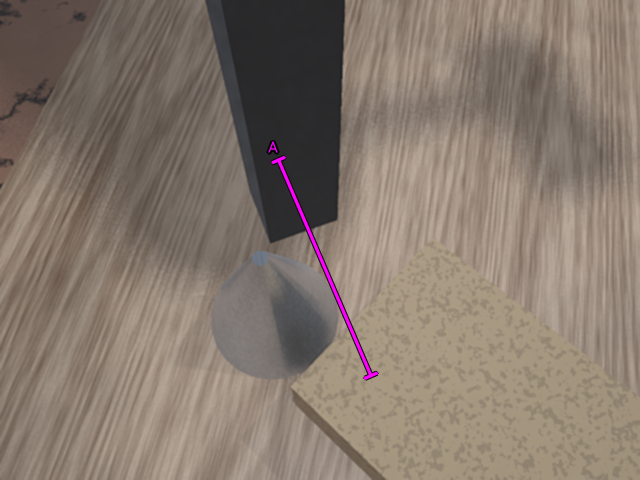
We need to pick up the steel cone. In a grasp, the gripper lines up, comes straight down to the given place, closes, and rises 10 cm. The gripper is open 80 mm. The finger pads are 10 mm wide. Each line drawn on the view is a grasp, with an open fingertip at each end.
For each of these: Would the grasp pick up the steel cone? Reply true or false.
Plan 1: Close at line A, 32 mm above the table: false
